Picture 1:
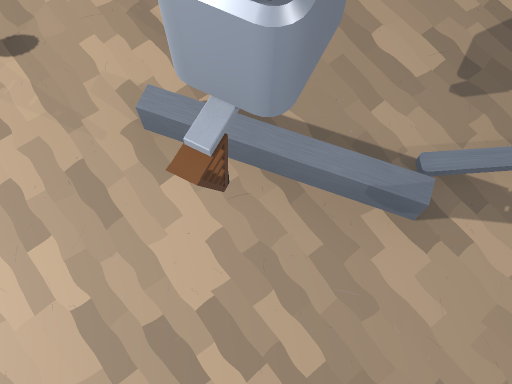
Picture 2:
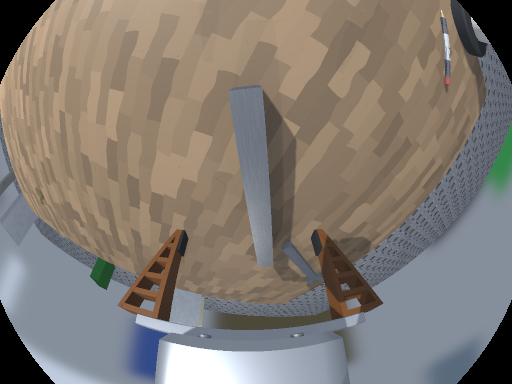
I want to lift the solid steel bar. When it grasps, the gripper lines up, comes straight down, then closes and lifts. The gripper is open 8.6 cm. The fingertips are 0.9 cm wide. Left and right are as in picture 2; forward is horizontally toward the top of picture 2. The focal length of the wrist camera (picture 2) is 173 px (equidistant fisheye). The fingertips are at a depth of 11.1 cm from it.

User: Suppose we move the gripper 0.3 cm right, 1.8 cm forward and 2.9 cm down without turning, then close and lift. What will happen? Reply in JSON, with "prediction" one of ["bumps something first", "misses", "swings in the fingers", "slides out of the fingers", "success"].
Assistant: {"prediction": "misses"}

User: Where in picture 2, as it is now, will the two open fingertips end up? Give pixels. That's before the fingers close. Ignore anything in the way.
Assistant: (194, 186) and (310, 186)

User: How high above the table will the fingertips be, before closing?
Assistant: 3.3 cm
